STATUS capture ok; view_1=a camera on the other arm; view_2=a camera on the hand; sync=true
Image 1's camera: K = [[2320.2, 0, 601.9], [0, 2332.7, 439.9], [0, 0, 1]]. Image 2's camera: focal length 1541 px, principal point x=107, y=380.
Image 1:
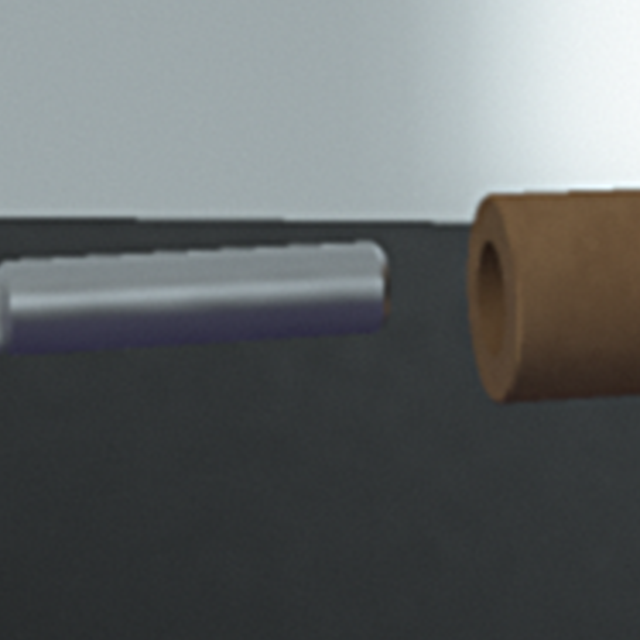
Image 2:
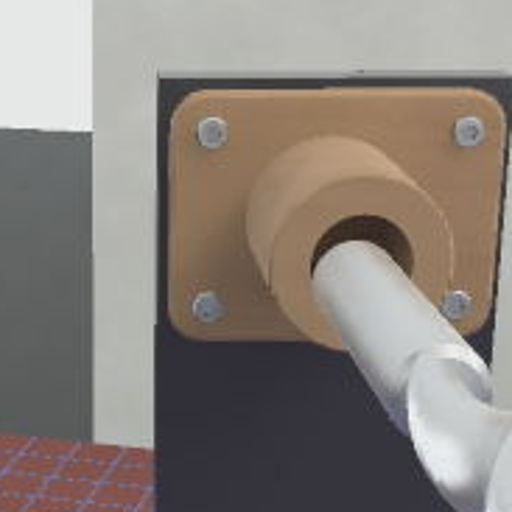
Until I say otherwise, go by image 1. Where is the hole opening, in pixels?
x=491, y=299
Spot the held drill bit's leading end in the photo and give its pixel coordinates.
x=382, y=287
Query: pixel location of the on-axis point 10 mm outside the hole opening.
x=400, y=304
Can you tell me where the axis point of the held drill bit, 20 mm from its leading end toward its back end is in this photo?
x=197, y=297
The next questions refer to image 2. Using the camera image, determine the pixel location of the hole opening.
x=362, y=265
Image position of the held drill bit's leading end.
x=352, y=279
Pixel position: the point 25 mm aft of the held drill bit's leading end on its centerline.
x=403, y=346
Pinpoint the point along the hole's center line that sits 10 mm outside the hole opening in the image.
x=377, y=287
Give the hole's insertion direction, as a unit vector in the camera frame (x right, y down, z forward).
[-0.02, -0.32, 0.95]
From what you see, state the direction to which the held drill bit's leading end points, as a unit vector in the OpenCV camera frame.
[-0.05, -0.33, 0.94]
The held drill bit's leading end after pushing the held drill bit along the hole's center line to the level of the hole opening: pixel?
x=336, y=255
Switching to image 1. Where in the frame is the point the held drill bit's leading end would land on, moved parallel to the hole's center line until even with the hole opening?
x=484, y=282
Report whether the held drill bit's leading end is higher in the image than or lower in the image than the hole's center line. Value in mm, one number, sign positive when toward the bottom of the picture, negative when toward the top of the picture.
-2
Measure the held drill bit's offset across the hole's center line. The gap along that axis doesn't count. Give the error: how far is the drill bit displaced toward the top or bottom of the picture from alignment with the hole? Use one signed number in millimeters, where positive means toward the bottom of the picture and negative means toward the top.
-2 mm
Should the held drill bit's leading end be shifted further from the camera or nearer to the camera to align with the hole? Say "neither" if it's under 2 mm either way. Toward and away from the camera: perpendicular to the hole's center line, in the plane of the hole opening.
Nearer
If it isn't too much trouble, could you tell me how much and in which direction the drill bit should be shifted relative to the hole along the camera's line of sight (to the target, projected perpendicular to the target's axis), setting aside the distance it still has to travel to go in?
3 mm toward the camera
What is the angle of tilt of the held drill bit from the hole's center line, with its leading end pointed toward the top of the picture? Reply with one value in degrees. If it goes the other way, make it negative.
0
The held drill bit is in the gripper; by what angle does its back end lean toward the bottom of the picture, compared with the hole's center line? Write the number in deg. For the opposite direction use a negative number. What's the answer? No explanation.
0
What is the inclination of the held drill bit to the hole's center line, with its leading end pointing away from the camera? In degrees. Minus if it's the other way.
1
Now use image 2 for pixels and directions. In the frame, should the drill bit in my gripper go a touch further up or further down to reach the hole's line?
down
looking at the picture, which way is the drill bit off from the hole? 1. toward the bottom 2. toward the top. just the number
2
